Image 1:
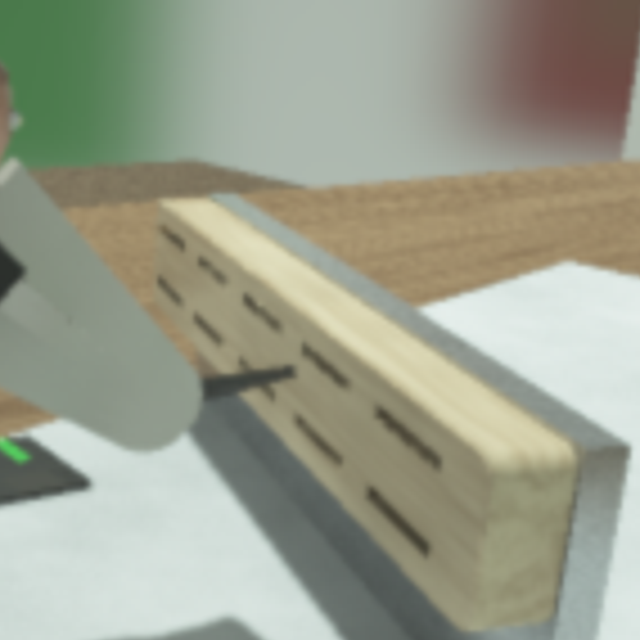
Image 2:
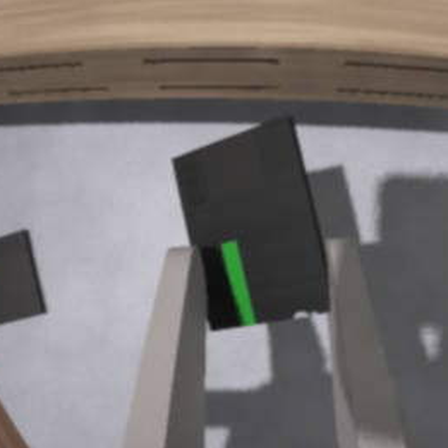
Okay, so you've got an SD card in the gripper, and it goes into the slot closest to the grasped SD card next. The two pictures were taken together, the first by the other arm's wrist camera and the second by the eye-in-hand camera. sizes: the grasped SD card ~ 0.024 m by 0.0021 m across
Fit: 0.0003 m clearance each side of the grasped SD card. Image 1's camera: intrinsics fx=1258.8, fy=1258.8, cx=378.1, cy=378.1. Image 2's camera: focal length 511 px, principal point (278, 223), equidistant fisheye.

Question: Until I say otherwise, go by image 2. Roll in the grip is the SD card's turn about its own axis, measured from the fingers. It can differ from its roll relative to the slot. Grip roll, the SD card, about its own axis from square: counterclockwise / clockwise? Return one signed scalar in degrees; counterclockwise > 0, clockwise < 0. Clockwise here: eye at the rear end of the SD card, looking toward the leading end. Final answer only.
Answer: 26
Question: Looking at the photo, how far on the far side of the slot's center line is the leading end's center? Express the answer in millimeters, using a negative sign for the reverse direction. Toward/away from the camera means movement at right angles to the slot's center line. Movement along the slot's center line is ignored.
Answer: 0.5
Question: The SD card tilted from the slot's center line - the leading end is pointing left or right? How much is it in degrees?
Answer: left, 15°
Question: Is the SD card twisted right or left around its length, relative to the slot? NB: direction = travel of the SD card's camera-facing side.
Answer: left
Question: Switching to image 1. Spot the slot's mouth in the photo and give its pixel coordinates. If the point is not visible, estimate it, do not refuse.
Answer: (324, 366)
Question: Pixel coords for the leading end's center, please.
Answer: (259, 381)
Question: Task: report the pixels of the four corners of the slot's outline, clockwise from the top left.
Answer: (301, 340), (350, 380), (348, 395), (300, 354)
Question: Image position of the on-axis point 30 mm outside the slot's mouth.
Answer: (163, 370)
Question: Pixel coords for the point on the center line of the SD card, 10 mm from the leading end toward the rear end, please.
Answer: (210, 388)
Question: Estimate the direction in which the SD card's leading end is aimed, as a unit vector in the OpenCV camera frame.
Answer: [0.78, -0.12, 0.62]
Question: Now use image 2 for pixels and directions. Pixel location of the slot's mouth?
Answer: (208, 61)
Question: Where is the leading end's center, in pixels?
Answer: (228, 138)
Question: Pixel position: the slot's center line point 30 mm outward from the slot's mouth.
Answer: (198, 231)
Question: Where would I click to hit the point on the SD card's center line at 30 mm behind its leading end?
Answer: (268, 310)
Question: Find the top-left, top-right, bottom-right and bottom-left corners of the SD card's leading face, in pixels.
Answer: (171, 158), (287, 114), (292, 116), (178, 159)
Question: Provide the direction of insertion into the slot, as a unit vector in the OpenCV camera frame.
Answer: [0.03, -1.00, 0.08]
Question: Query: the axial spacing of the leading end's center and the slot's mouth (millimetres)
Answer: 13.8 mm
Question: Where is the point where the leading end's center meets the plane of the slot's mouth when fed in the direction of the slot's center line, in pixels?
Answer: (232, 63)
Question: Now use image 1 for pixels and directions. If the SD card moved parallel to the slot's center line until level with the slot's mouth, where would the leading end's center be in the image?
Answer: (332, 379)
